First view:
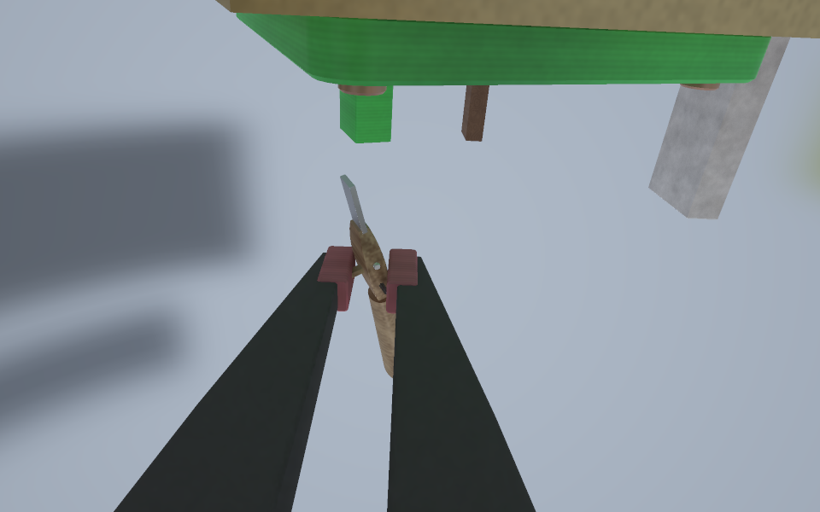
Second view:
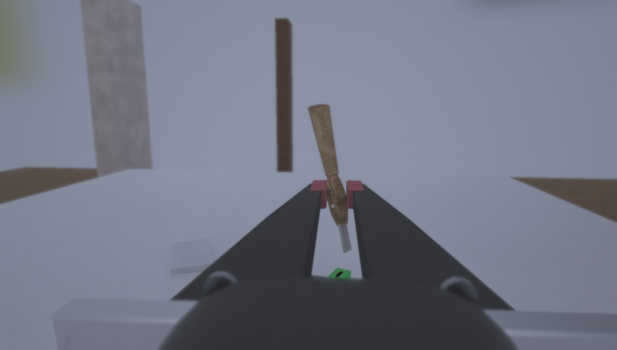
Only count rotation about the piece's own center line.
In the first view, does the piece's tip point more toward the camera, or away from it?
toward
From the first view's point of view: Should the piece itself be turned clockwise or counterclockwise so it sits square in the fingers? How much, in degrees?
28 deg clockwise
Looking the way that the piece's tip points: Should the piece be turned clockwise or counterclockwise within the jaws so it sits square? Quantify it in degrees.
28 deg counterclockwise
